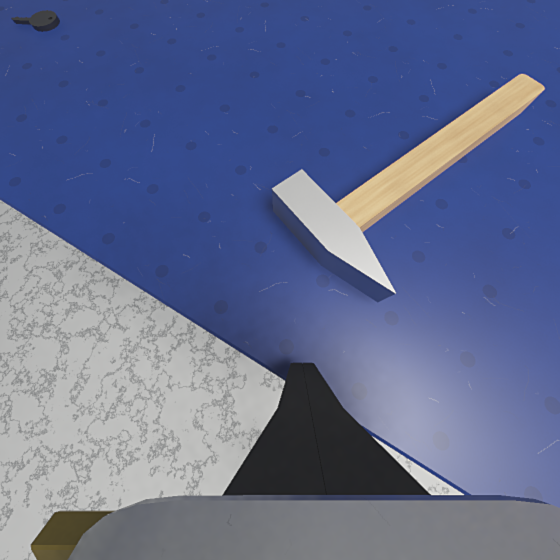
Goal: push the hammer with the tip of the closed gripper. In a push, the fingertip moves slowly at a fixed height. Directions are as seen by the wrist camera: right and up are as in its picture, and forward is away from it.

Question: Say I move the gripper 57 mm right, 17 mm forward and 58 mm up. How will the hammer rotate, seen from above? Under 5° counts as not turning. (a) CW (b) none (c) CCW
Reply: c

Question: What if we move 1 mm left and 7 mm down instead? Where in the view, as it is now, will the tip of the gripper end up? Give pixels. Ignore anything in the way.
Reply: [299, 380]
